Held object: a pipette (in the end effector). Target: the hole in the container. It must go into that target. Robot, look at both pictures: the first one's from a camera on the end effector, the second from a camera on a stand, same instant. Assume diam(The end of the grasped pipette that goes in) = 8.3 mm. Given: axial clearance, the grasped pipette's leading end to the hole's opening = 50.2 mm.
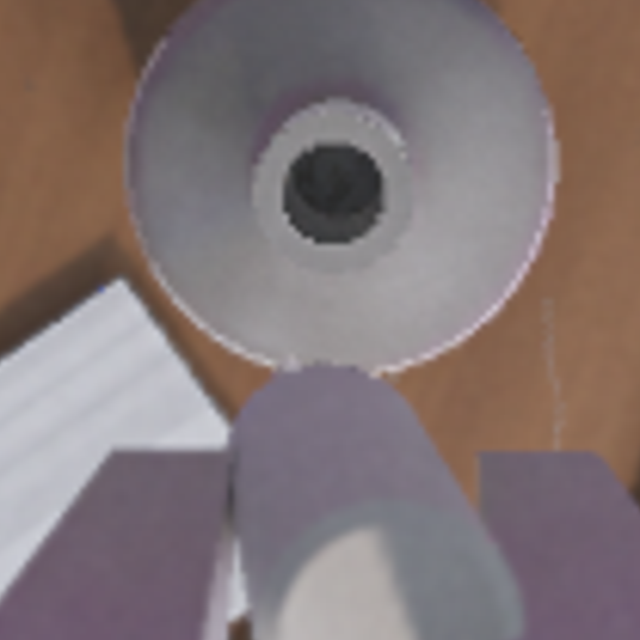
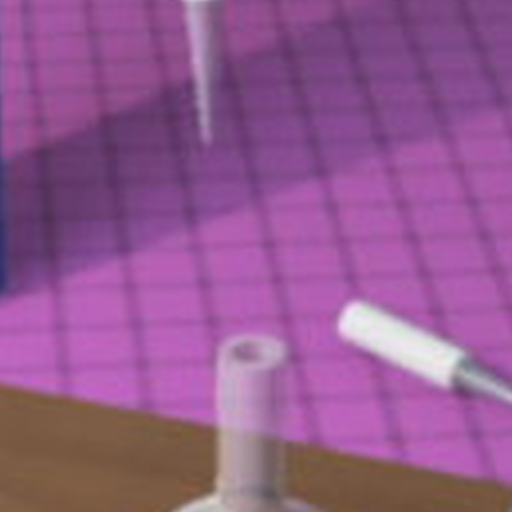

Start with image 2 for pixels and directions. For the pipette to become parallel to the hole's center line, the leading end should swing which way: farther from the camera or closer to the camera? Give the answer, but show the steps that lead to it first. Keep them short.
If it were straight, the pipette would be seen about 63° from end-on
It's seen about 58° from end-on
Its back end leans 63 - 58 = 5° closer to the camera, so its leading end points farther from the camera
Answer: Closer
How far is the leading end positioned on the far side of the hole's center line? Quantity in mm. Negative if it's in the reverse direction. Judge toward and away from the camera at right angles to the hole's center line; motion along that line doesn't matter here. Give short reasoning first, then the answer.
Leading end at (208,142), hole at (252,351)
Gap along the axis ≈ 50.2 mm
Pushed straight in, it lands at (207,345)
Its miss has a component of 5.7 px farther from the camera
Scale that way ≈ 2.38 px/mm
Offset = 5.7 / 2.38 = 2.4 mm
Answer: 2.4
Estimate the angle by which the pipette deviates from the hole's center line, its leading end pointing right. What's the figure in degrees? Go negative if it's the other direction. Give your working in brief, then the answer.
Leading end at (208,142)
30 mm back along its center line: (205,19)
If it were straight, that would be at (209,13)
The difference has a component of 4.0 px left
At about 4.85 px/mm, that's 4.0 / 4.85 = 0.8 mm
Its back end leans asin(0.8 / 30) = 2° that way, so its leading end points right
Answer: 2
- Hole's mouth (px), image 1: (333,193)
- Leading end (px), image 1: (288,368)
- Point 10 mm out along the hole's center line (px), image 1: (332,200)
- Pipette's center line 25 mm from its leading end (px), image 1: (311,427)
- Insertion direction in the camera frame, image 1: [0.00, 0.02, 1.00]
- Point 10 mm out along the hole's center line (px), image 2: (252,312)
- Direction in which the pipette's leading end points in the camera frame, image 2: [0.04, 0.84, 0.54]
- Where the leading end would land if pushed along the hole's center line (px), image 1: (303,300)
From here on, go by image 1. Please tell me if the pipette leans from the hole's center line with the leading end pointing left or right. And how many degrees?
5° left
